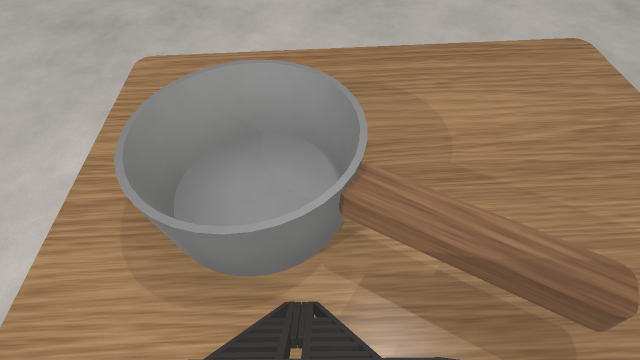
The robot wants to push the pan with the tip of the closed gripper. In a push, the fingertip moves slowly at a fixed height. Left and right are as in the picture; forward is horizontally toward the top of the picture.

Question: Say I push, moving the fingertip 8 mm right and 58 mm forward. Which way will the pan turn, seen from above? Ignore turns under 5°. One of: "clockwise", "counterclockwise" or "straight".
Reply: counterclockwise

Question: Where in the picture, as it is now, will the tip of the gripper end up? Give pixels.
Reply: (322, 189)

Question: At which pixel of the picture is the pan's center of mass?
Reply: (266, 176)

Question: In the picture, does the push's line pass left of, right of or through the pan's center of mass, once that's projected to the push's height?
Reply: Right of it

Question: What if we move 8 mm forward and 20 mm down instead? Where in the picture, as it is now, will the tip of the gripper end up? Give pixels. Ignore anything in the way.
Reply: (304, 305)

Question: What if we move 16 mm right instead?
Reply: (341, 306)
